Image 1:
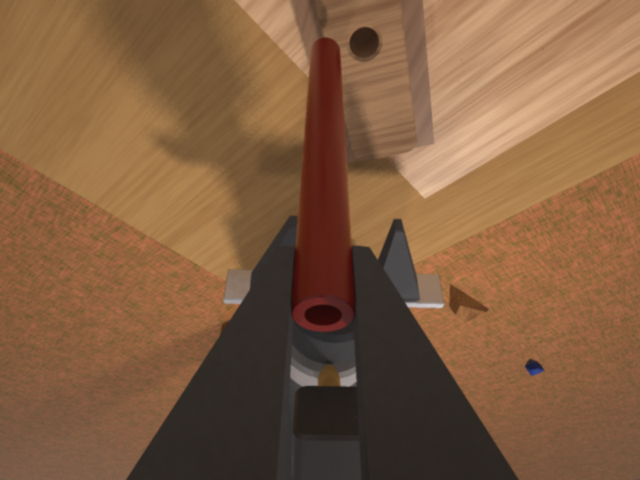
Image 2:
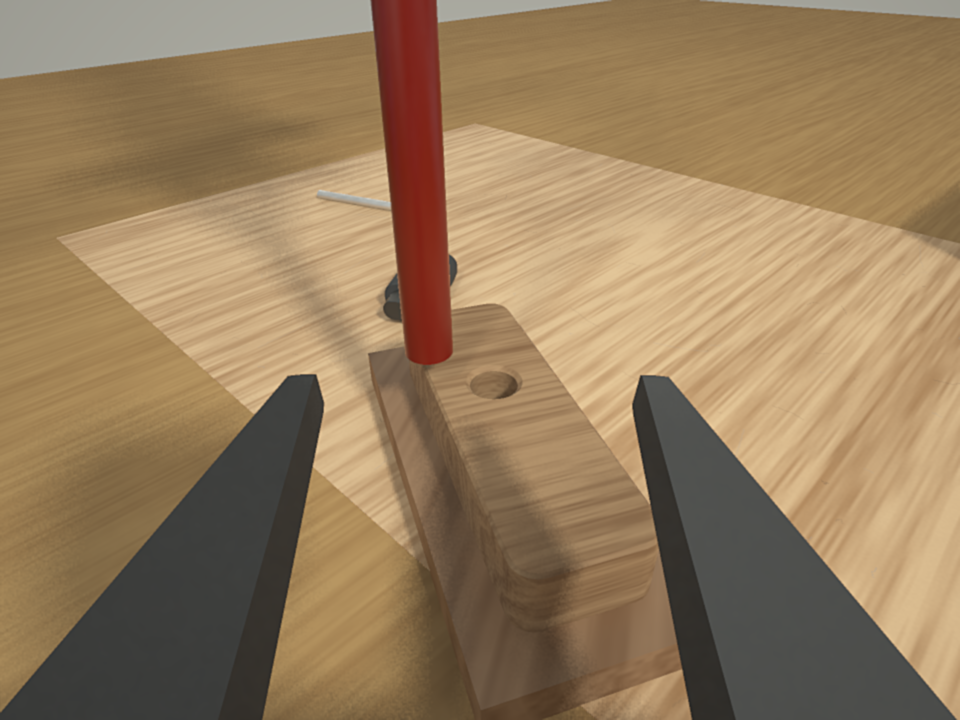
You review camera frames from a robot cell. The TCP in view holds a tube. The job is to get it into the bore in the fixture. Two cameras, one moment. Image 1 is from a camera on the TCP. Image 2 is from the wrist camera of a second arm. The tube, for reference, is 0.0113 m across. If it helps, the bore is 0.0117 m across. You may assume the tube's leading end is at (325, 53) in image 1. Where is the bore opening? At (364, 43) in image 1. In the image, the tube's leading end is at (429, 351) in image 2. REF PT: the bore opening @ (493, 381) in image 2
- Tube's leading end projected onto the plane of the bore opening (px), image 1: (325, 43)
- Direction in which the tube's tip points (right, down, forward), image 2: [0.01, 0.83, 0.56]
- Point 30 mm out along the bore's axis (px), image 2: (494, 270)

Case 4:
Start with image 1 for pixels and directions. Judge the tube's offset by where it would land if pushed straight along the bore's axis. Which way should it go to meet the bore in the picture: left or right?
Right

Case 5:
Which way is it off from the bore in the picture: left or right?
Left

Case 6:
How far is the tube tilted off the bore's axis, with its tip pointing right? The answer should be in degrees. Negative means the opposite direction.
0

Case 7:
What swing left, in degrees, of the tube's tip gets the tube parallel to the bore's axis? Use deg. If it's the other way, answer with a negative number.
0

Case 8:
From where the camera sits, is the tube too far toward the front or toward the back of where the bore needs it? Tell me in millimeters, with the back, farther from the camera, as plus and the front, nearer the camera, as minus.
-2.1 mm

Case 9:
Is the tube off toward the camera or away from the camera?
toward the camera
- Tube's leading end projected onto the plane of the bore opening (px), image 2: (431, 383)
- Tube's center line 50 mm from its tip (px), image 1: (324, 122)
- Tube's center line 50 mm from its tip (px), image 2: (413, 131)

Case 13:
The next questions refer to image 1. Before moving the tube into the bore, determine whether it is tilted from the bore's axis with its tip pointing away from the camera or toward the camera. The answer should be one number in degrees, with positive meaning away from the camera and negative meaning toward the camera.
1
